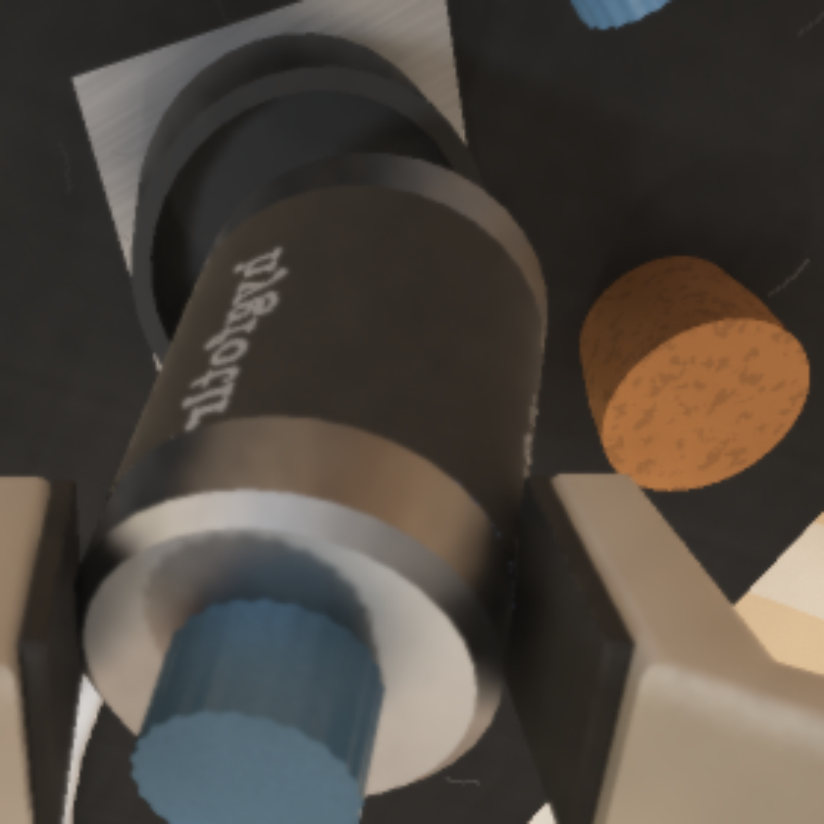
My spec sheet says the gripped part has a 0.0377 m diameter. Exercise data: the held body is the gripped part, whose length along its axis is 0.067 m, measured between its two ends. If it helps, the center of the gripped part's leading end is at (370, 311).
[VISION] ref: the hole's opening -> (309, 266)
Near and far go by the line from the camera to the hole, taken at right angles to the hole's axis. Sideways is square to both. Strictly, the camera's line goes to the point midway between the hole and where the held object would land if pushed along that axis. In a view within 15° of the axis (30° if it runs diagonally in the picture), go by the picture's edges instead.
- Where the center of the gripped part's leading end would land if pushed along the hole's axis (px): (350, 260)
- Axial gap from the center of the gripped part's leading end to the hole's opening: 21 mm

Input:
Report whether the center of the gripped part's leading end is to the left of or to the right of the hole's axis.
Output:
Right

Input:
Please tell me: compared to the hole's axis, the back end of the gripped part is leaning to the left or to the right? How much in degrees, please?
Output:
Left, 19°

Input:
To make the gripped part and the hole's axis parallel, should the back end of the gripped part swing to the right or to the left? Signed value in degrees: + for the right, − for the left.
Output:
19

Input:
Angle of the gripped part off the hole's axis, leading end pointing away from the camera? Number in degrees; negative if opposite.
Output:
-10
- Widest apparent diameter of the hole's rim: 336 px
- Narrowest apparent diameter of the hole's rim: 311 px
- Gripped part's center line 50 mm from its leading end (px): (285, 633)
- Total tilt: 21°
